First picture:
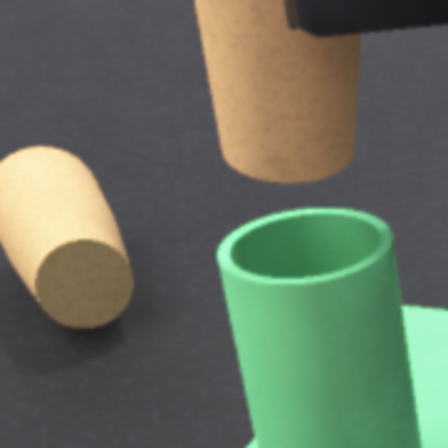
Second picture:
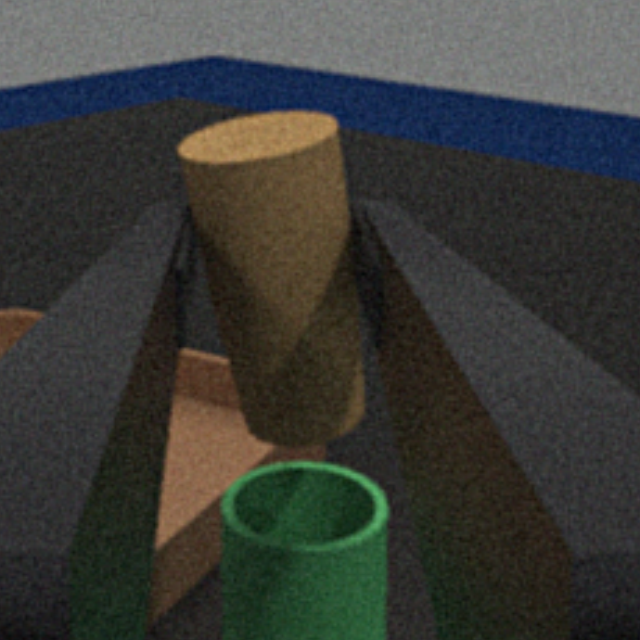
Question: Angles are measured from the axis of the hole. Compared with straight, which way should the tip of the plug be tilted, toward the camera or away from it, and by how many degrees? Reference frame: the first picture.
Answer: Toward the camera, 8°

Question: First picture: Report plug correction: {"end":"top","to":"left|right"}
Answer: {"end":"top","to":"left"}

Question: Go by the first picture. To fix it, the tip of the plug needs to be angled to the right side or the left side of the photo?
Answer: It needs to be angled to the right side.
